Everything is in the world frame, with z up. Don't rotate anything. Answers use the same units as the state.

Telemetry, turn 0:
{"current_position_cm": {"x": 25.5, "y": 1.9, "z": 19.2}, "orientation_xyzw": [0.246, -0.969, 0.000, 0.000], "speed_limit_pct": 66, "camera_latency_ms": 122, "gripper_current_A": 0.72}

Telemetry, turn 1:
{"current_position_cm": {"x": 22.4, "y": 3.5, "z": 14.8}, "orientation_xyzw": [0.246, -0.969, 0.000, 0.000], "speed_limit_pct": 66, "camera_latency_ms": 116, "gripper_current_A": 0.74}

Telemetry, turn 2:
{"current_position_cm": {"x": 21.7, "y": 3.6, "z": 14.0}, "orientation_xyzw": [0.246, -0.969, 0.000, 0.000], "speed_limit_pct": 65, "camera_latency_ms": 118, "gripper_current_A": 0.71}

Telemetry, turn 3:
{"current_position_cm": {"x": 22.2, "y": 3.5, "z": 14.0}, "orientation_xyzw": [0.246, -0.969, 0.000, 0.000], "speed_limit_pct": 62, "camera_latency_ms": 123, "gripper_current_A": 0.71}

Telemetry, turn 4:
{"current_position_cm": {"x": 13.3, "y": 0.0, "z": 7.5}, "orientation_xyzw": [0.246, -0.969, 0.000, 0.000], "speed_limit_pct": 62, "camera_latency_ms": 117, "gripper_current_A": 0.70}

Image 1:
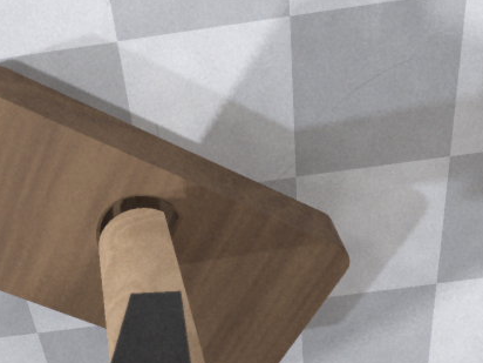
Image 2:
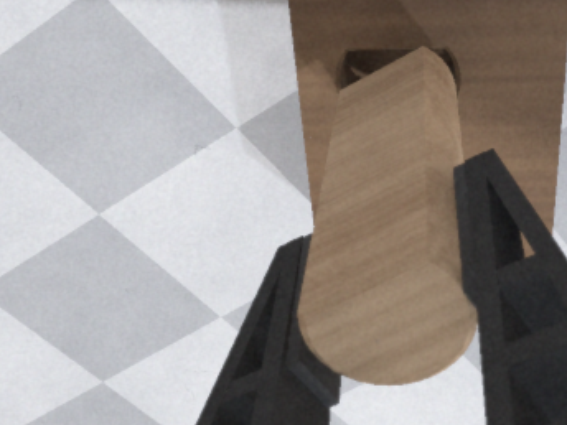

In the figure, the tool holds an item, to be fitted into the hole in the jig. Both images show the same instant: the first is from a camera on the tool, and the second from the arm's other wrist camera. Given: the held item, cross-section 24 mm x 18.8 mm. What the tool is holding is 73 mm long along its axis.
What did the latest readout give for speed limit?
62%

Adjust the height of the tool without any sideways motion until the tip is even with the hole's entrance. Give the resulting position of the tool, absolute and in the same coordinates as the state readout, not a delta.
{"x": 13.3, "y": 0.0, "z": 7.1}

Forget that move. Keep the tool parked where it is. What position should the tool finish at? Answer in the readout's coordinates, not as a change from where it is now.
{"x": 13.3, "y": 0.0, "z": 7.5}

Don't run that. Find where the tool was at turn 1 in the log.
{"x": 22.4, "y": 3.5, "z": 14.8}
